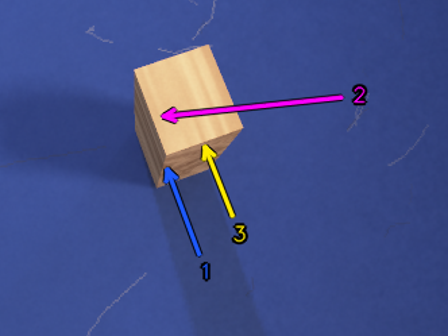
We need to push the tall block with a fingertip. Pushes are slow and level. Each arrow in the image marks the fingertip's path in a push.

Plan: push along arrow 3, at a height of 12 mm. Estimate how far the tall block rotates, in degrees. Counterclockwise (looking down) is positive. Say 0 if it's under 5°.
34
